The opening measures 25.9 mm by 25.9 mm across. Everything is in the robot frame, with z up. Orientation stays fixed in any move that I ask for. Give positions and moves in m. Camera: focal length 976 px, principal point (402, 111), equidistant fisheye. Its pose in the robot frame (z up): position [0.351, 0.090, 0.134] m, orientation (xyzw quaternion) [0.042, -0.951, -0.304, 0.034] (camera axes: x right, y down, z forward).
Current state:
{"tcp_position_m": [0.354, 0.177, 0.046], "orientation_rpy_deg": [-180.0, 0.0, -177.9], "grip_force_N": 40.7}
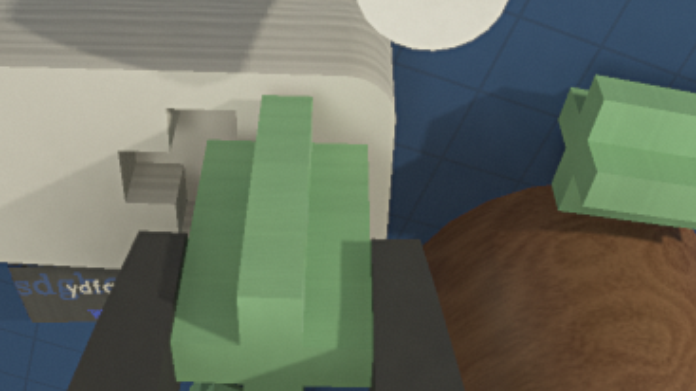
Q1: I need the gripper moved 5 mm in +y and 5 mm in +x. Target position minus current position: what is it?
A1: [0.005, 0.005, 0.000]
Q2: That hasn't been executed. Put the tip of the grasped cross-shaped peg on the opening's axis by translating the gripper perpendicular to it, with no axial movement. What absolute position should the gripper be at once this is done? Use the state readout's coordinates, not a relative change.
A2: [0.366, 0.183, 0.046]
